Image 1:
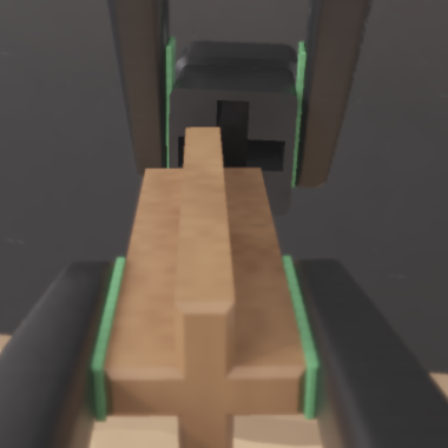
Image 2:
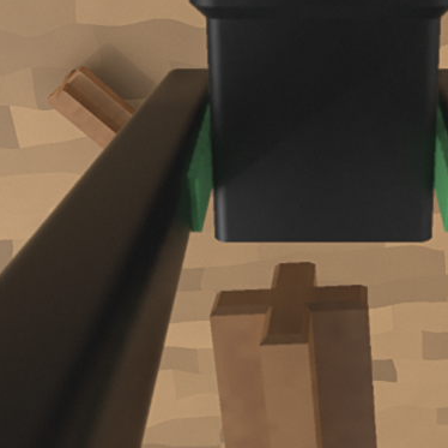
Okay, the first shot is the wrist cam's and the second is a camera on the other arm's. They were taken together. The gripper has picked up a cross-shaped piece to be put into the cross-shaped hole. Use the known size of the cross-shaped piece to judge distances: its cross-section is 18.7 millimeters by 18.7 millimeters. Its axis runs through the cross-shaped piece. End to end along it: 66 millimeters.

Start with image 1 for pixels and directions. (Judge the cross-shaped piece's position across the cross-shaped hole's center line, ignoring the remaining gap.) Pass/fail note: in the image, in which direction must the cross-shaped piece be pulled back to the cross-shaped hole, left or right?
Right

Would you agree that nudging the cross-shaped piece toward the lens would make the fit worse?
No

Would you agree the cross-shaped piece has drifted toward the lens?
No

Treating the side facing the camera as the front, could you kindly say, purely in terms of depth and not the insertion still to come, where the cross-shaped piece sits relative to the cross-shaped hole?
Behind it

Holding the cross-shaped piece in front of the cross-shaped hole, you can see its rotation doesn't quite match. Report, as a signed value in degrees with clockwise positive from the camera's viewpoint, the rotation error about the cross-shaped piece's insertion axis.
-2 degrees

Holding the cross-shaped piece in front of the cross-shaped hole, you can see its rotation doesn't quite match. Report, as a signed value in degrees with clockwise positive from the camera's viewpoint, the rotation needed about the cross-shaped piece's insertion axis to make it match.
+2 degrees

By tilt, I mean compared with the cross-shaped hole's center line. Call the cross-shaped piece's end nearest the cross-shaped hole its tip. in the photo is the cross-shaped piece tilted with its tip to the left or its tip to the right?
left
